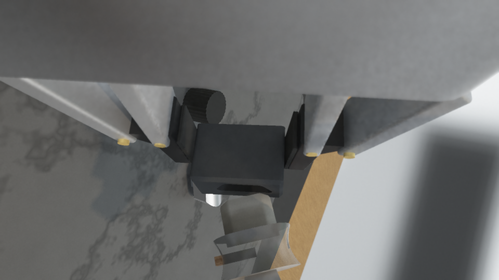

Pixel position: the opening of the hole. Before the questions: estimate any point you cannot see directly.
(243,188)
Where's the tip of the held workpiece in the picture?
(244,199)
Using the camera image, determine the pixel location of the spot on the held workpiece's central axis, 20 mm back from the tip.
(253,239)
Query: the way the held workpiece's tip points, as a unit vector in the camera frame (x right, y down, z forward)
[-0.22, -0.88, 0.43]
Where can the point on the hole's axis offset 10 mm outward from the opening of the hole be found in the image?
(241,207)
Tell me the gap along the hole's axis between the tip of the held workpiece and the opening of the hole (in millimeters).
6.0
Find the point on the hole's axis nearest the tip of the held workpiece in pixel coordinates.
(242,199)
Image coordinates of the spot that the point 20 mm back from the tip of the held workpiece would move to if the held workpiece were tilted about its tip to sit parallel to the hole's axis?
(240,240)
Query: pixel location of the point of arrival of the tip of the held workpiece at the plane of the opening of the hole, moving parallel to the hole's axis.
(245,187)
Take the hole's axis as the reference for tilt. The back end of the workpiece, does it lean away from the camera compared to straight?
No
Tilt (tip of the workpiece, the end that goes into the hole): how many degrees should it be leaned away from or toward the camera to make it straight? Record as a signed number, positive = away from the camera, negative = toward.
-2°
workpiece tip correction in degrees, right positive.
17
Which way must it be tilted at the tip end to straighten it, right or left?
right
